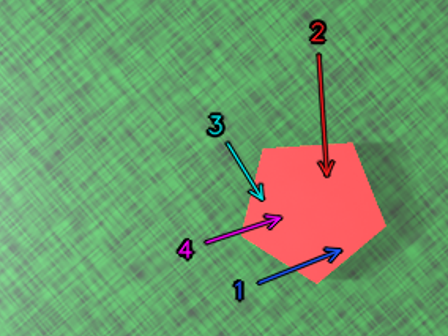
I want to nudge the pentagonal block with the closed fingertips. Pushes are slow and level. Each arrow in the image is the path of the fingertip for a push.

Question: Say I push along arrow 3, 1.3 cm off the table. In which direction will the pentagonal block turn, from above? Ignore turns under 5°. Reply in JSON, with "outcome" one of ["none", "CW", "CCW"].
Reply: {"outcome": "CCW"}
